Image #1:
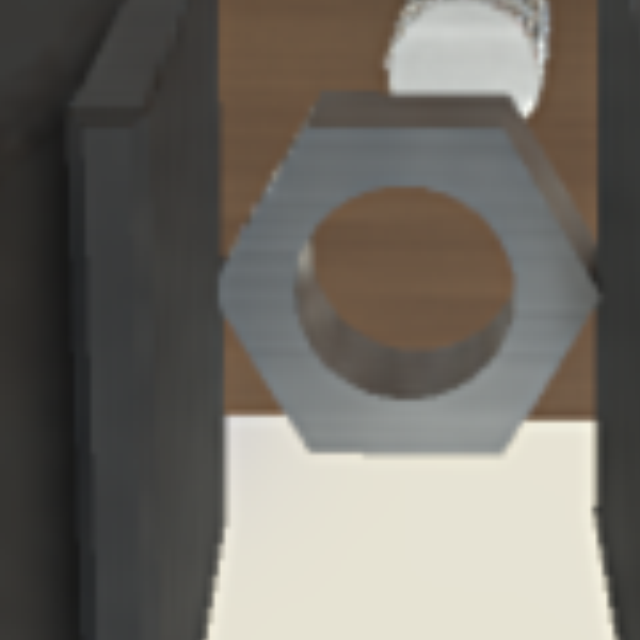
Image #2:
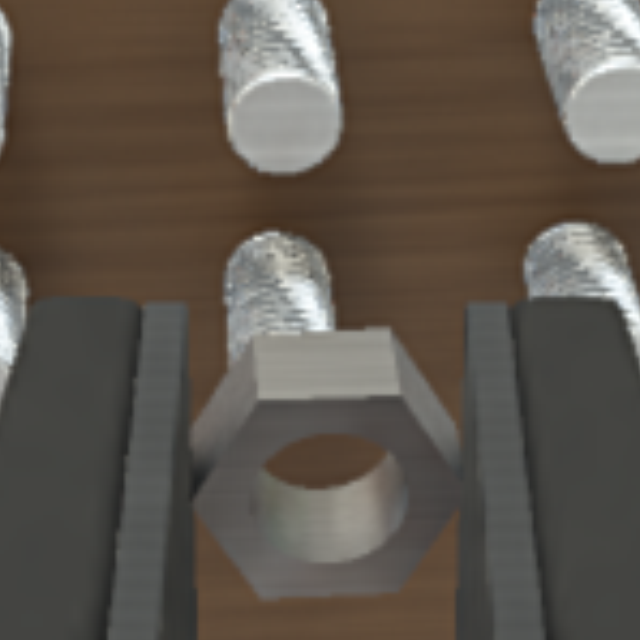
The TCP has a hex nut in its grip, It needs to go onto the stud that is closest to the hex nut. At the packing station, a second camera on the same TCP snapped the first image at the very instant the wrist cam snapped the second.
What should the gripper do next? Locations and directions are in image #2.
It's lined up and straight, so slide it straight on.
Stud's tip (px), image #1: (464, 72)
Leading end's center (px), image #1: (416, 248)
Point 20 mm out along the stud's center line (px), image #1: (441, 162)
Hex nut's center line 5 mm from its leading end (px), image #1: (408, 281)
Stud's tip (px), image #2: (284, 125)
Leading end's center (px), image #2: (321, 427)
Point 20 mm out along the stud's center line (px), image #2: (302, 278)
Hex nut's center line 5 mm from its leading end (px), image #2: (327, 479)
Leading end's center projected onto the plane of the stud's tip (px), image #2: (286, 126)
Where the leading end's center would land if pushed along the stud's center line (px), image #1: (462, 70)
